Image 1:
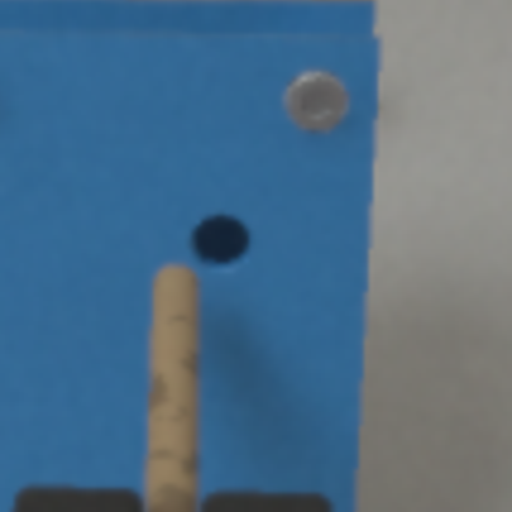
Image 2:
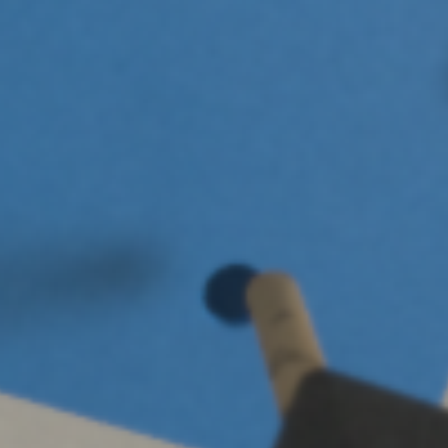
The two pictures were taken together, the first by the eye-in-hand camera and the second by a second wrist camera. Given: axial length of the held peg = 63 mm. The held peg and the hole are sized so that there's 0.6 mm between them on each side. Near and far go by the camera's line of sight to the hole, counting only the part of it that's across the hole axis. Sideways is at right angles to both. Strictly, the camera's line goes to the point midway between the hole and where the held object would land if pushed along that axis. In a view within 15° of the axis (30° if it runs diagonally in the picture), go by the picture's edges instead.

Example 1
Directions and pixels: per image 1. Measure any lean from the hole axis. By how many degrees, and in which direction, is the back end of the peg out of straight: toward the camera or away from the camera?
5°, away from the camera
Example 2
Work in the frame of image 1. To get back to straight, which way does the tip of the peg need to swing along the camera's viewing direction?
Away from the camera
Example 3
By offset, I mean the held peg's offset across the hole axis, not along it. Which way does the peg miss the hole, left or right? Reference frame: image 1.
left
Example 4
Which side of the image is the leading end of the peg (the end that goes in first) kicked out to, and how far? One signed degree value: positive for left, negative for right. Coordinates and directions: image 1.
2°
